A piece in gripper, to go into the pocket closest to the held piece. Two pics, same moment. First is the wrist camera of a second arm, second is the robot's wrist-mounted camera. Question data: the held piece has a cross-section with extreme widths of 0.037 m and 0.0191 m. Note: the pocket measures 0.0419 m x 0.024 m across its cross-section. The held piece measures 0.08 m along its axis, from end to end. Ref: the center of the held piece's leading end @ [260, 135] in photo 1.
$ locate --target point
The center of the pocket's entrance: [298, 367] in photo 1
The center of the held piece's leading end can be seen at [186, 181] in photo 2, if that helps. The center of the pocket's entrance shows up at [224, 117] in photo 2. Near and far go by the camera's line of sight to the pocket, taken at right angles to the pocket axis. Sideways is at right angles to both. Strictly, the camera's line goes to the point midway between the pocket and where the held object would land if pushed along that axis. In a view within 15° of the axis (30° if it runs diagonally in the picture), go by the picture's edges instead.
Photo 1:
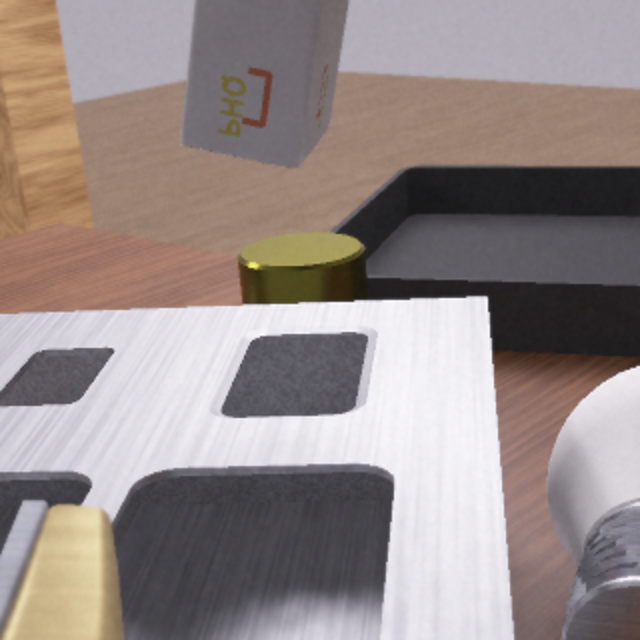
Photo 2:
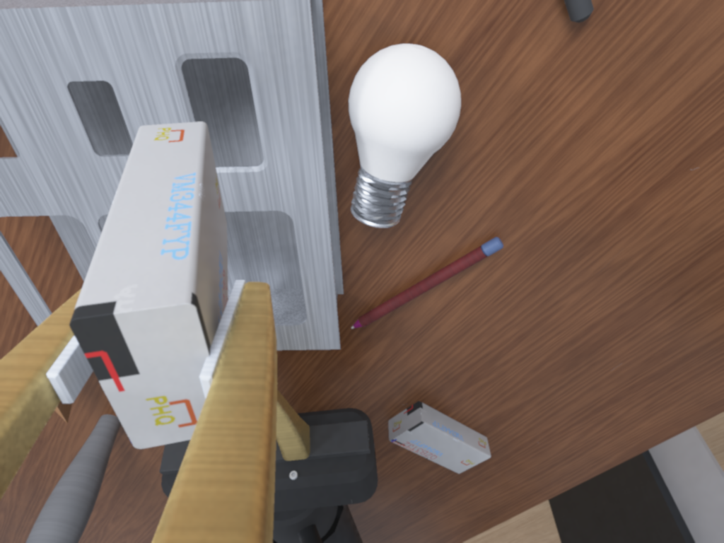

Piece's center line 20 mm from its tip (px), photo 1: [276, 11]
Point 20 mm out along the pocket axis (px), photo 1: [289, 264]
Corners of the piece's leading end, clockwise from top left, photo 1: [177, 145], [228, 106], [329, 127], [297, 169]
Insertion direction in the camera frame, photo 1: [0.06, 0.89, 0.45]
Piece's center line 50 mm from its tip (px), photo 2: [174, 281]
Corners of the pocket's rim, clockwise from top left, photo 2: [177, 59], [245, 57], [264, 167], [206, 168]
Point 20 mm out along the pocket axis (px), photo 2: [211, 139]
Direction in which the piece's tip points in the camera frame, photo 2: [-0.23, -0.61, 0.76]
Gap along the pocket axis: 43.6 mm
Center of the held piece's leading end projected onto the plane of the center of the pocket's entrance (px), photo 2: [220, 126]
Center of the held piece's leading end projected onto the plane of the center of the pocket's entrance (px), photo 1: [283, 375]

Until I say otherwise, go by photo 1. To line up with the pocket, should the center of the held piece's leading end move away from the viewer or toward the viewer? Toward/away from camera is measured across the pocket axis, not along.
Away

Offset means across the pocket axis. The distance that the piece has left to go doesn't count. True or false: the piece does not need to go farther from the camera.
False

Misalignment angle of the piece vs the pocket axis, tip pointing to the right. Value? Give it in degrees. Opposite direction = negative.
-13.4

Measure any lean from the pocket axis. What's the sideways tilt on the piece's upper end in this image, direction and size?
Right, 13.4°

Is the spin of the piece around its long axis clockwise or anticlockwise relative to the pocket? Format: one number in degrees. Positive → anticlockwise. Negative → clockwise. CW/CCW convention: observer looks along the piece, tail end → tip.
-2.5

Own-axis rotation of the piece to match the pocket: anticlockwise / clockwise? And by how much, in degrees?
Anticlockwise, 2.5 degrees

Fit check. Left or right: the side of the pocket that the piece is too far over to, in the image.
Left

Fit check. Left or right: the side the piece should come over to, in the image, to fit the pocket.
Right

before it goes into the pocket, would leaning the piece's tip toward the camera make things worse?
no

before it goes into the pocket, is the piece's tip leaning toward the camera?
no

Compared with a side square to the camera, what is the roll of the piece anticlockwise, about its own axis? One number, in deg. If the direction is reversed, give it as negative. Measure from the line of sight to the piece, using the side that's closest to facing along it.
-9.3
